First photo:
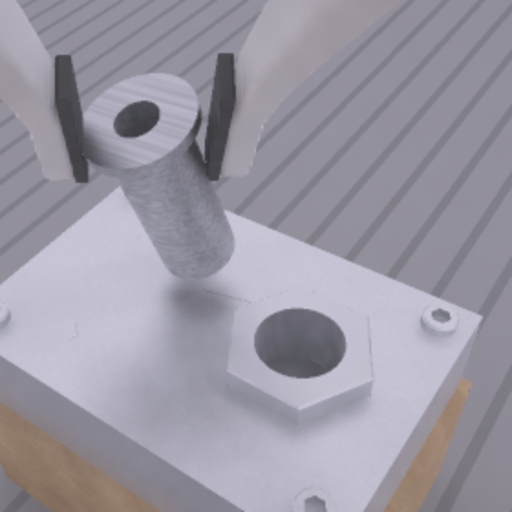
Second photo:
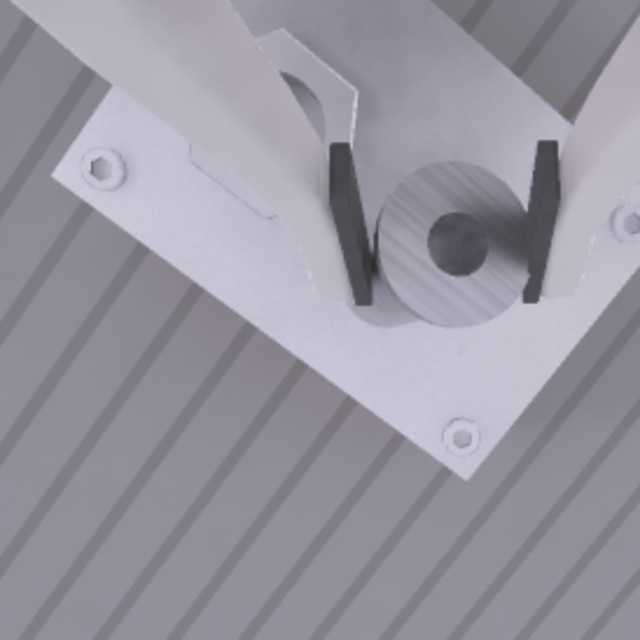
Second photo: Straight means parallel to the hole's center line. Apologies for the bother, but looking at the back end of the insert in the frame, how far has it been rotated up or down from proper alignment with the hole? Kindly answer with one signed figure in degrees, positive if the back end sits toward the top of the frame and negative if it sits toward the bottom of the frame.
+10.8°
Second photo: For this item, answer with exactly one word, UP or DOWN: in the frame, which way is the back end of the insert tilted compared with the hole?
UP
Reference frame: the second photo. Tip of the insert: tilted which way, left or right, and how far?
13.4° to the left
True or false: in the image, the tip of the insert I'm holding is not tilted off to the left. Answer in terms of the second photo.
False
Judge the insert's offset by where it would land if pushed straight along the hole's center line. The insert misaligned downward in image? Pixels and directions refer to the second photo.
Yes
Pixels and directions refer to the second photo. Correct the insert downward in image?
No
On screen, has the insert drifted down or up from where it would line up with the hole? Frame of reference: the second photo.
Down
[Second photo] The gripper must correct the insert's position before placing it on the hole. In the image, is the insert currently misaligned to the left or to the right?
To the right
